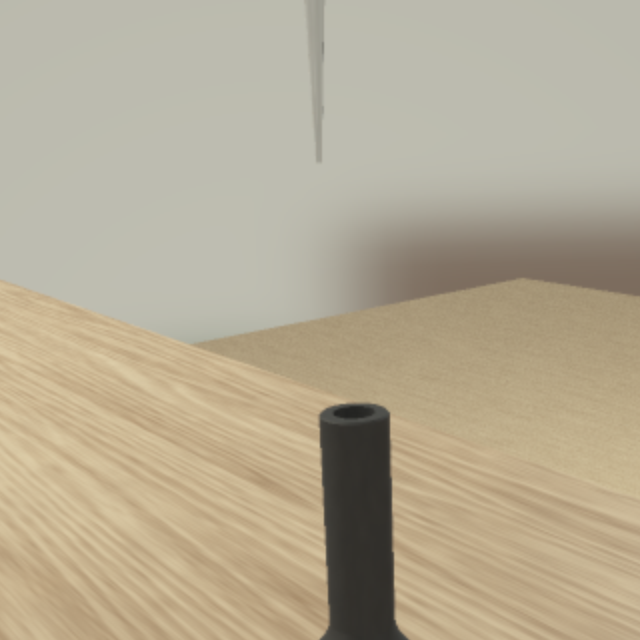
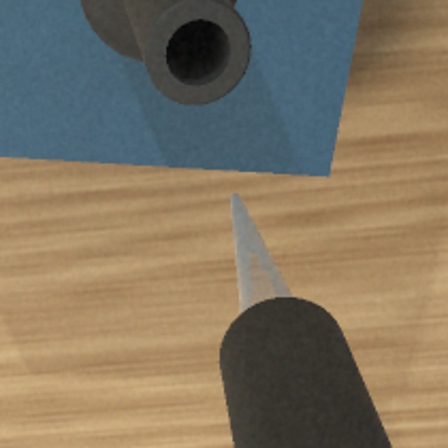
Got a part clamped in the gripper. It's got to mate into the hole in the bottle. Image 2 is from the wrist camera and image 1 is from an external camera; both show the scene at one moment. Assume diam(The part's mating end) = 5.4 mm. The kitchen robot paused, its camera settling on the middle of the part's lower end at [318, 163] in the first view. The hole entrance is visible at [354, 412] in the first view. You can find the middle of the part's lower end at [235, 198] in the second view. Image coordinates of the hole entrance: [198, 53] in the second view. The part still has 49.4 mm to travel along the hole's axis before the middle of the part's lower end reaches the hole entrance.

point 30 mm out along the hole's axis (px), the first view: [348, 264]
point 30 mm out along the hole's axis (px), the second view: [226, 107]
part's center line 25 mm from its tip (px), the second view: [255, 267]
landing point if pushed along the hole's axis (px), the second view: [187, 89]
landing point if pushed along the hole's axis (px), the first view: [330, 415]
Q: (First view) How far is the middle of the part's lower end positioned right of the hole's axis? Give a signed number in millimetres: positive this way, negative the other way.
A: -4.8
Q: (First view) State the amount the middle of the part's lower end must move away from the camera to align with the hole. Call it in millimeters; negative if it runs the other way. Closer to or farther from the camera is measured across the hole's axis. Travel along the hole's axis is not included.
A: +1.4
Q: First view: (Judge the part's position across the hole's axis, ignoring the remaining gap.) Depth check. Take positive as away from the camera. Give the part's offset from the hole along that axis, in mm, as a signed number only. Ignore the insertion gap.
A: -1.4
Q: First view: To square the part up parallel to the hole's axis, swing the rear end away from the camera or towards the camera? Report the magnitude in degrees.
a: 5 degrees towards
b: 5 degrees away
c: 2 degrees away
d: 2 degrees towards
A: a
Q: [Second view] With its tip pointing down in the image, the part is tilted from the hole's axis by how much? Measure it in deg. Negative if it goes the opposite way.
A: +3
